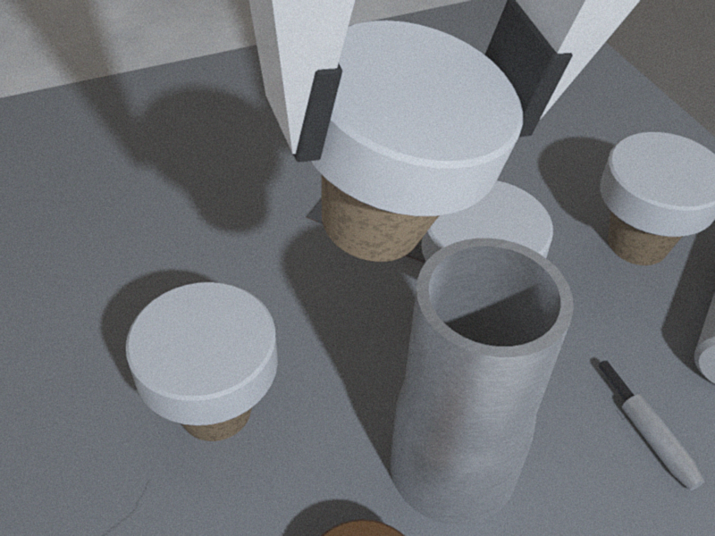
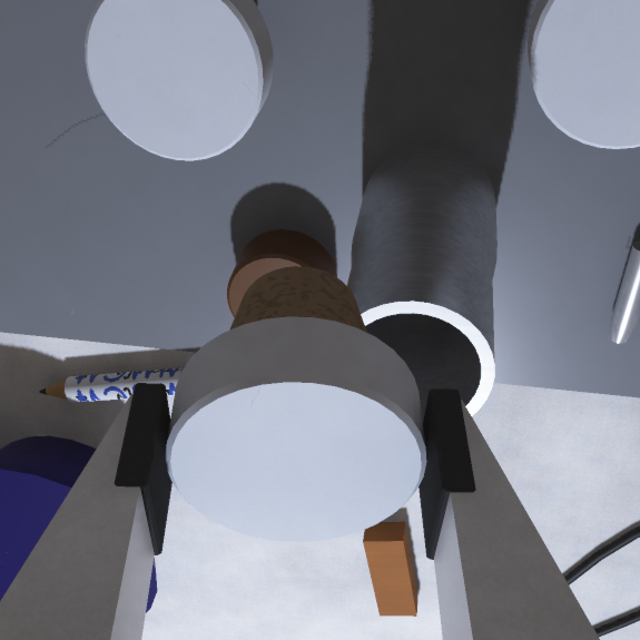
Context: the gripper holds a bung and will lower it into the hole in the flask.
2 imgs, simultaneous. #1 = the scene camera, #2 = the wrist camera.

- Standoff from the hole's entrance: 14 mm
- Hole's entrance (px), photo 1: (494, 293)
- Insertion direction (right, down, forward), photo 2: [0.15, -0.64, 0.75]
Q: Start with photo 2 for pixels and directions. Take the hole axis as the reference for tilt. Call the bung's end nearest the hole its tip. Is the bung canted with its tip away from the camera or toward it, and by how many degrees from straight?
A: Tip toward the camera, 6.2°
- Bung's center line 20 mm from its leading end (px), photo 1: (391, 164)
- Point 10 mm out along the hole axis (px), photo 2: (407, 398)
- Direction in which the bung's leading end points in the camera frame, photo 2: [0.00, -0.74, 0.68]
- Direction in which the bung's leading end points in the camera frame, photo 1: [-0.22, 0.61, 0.76]
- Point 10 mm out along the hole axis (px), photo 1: (500, 266)
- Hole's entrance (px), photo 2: (410, 372)
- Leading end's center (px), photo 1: (371, 222)
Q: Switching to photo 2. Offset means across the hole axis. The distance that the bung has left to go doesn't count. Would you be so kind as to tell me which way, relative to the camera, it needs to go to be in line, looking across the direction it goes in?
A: Away from the camera
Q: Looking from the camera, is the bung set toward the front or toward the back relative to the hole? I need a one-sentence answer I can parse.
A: It is set toward the front.
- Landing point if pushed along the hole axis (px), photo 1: (368, 260)
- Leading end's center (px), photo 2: (299, 314)
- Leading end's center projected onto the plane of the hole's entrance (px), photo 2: (309, 281)
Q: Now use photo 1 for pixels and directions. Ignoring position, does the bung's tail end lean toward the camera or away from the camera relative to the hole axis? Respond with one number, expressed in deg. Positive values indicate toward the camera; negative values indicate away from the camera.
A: 1.1
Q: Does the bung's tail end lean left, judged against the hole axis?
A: No
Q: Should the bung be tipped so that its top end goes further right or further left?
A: left
